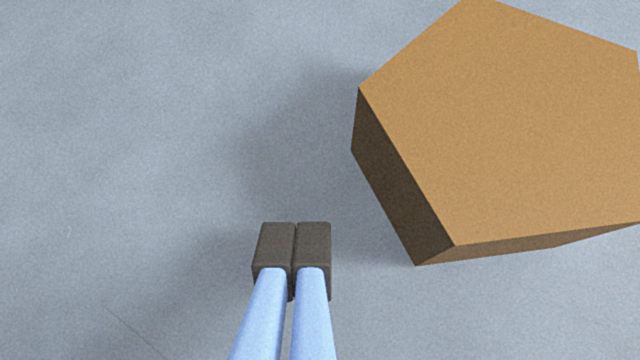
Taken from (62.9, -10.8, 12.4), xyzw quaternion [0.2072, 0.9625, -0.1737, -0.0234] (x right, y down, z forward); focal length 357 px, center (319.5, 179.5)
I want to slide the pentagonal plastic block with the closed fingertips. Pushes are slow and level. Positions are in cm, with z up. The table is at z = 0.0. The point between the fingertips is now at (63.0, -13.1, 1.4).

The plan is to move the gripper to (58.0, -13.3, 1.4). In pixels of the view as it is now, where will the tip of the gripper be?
(434, 171)

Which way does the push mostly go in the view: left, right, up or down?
right

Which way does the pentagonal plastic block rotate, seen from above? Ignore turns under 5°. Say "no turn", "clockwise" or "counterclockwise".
no turn

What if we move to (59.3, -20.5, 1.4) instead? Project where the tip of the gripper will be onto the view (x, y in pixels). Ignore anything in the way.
(311, 27)

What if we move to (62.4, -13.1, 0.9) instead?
(314, 236)
